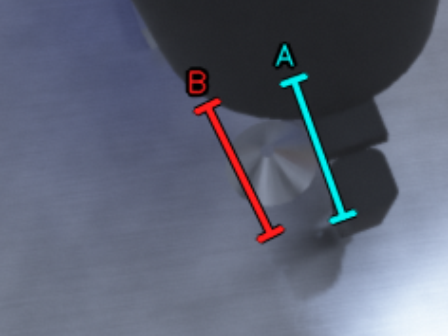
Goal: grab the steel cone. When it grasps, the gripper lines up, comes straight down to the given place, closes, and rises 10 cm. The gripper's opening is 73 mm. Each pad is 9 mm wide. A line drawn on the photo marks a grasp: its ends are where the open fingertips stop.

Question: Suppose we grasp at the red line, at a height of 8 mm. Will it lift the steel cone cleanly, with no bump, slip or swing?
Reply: No.
